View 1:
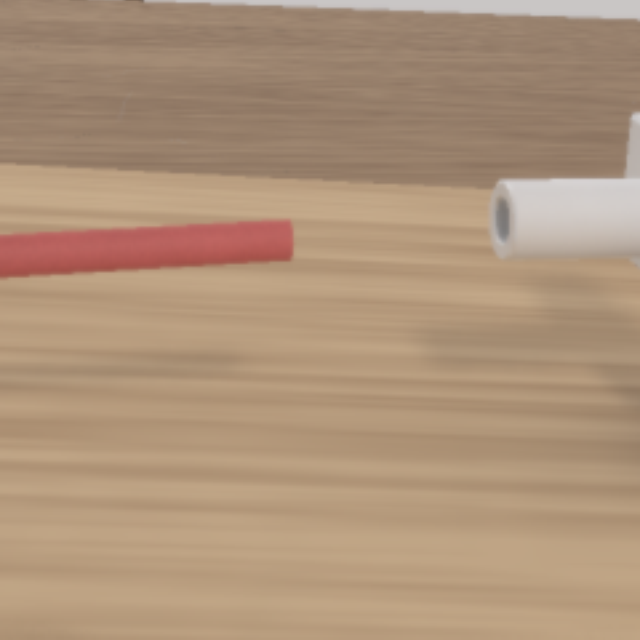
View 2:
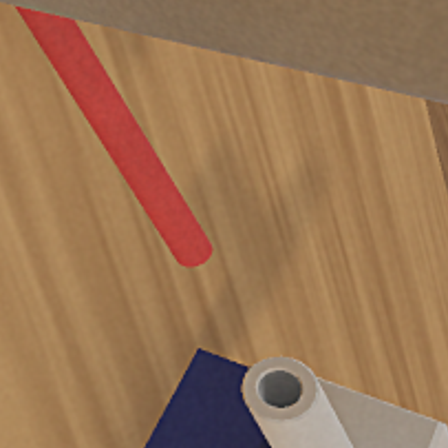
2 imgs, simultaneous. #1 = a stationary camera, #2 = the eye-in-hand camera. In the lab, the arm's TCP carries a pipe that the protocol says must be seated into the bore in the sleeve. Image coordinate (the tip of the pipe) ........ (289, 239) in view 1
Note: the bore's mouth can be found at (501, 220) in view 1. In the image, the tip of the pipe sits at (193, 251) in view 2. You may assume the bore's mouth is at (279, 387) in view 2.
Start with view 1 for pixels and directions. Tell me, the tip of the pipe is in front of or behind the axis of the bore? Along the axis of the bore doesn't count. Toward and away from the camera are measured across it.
Behind

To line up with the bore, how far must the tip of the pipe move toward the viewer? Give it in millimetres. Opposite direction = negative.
+1

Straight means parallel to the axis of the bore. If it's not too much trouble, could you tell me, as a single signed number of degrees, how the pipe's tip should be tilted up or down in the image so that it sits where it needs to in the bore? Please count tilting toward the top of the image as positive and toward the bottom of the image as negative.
-2.1°

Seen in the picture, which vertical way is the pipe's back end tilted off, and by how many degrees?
Down, 2.1°
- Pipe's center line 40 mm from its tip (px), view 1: (12, 255)
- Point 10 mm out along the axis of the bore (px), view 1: (439, 221)
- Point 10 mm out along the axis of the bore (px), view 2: (258, 350)
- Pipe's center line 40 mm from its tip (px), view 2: (79, 69)
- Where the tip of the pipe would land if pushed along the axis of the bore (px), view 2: (265, 378)
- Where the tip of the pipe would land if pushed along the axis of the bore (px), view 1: (498, 235)

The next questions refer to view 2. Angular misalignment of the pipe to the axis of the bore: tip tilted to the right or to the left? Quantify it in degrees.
Right, 1.9°

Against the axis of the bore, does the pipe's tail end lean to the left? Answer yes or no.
Yes
